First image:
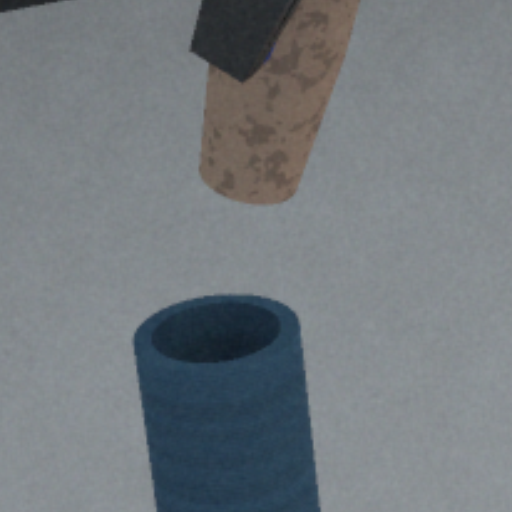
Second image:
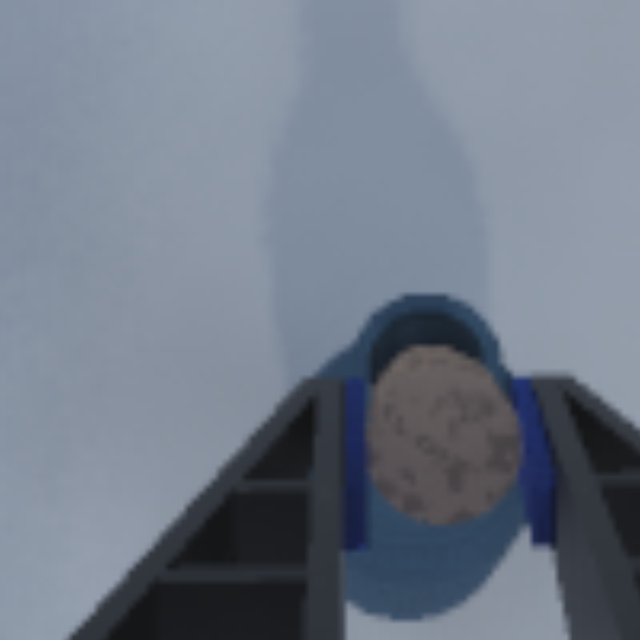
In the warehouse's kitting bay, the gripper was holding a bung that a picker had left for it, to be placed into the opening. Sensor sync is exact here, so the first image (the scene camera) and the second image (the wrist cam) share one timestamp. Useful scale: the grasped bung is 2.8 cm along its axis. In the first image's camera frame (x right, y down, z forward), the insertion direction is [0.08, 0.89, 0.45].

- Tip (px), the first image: [248, 177]
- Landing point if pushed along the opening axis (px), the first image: [266, 338]
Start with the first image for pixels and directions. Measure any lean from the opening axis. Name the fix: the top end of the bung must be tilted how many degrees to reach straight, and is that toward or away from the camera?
8 degrees away from the camera
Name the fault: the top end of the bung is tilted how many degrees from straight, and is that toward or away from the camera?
8 degrees toward the camera
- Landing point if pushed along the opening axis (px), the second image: [425, 418]
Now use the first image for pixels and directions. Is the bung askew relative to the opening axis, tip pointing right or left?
Left
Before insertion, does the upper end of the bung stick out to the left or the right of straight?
right
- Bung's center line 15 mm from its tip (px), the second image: [436, 418]
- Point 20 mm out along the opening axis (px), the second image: [432, 327]
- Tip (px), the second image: [430, 391]
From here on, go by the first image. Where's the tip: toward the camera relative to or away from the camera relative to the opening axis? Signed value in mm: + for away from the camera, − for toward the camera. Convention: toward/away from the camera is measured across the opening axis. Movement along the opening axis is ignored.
-2.5
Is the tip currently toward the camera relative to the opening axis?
Yes
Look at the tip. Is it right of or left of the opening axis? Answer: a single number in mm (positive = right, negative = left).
4.4
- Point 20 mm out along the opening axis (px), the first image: [190, 128]
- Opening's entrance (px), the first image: [216, 332]
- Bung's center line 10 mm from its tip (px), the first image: [270, 78]
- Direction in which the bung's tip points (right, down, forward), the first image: [-0.22, 0.82, 0.53]
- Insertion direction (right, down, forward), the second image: [-0.03, 0.26, 0.96]
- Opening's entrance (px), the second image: [426, 367]
